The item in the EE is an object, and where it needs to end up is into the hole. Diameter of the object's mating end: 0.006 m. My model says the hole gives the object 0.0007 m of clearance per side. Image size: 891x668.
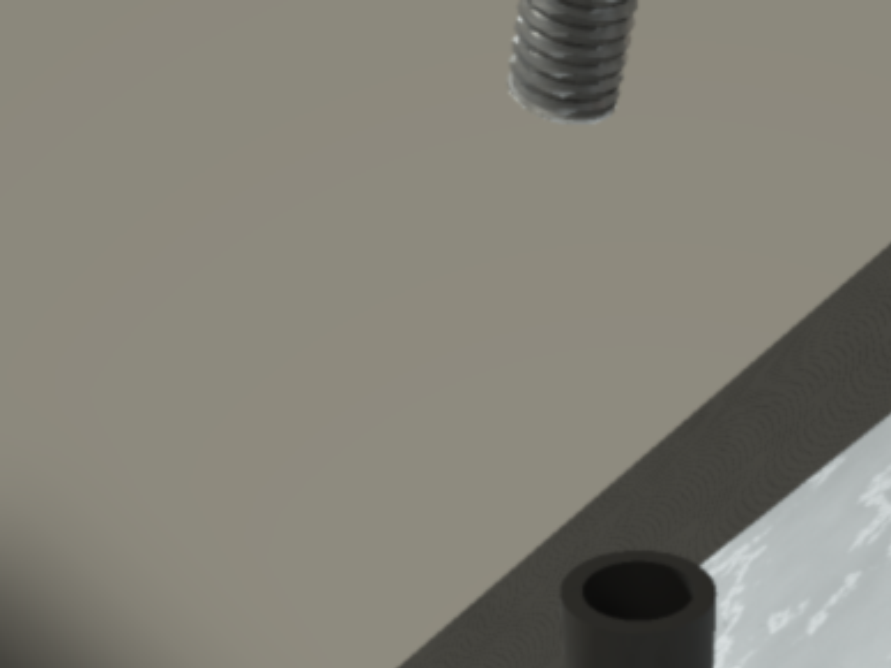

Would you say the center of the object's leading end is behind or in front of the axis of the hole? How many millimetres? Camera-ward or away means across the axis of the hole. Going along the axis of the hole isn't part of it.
In front, 1 mm

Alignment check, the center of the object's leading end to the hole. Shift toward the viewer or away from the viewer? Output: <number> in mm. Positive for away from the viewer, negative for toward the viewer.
1

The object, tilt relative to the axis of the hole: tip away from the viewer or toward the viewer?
Away
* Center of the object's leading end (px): [561, 96]
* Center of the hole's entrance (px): [638, 590]
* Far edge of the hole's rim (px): [636, 561]
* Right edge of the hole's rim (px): [694, 589]
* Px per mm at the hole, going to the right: 15.4
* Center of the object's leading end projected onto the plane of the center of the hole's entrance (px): [577, 596]
